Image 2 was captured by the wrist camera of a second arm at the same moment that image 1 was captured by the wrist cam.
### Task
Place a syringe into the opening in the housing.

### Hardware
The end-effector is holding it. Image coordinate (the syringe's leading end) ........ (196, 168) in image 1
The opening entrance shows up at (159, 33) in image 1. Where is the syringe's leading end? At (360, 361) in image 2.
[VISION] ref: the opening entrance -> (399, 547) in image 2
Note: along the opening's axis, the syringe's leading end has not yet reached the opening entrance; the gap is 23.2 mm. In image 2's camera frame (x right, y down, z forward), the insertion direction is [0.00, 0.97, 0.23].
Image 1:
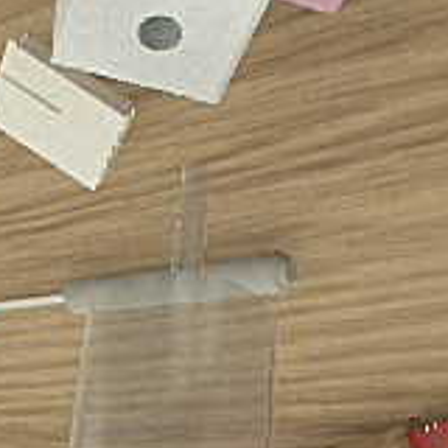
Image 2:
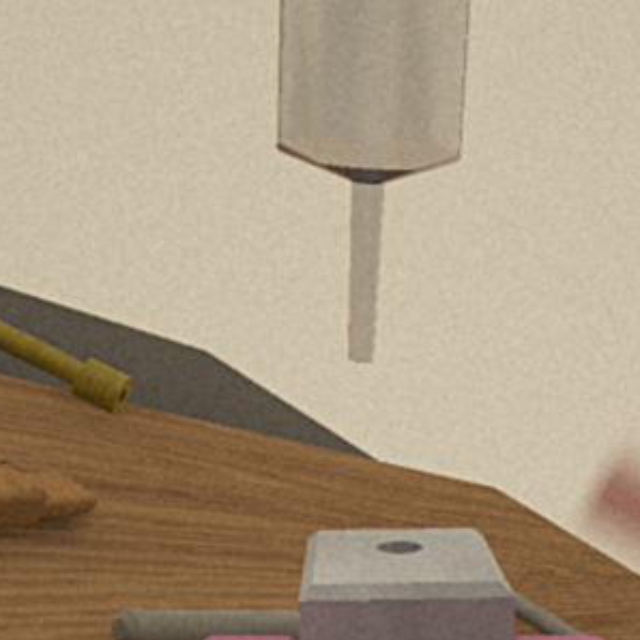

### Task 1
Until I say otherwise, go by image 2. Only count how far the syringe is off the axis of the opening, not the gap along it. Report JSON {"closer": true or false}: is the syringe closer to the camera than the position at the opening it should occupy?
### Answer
{"closer": true}
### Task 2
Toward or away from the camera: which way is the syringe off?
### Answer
Toward the camera
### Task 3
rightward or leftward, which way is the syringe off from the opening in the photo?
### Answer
leftward
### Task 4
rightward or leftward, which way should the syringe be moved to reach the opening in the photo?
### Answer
rightward
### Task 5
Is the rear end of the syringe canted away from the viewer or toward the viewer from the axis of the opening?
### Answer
Away
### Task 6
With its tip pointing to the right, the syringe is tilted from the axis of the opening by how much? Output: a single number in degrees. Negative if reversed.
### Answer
-3
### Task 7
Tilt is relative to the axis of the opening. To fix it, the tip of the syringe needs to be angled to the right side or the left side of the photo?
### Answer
It needs to be angled to the right side.
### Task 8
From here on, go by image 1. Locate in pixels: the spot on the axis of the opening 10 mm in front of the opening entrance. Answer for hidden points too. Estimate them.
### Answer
(158, 88)
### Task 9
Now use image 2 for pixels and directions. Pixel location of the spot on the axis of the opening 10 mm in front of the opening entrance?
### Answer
(399, 468)
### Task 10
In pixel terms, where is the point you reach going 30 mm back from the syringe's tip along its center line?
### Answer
(372, 88)
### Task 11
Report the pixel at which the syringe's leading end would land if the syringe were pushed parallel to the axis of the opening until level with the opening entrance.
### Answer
(362, 551)
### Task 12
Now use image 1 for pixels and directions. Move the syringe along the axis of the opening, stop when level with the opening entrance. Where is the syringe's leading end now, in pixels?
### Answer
(197, 33)
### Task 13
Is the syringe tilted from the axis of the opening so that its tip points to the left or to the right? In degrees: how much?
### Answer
Right, 3°
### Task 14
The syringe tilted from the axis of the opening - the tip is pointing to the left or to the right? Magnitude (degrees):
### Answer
Right, 3°
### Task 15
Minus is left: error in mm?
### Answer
5 mm
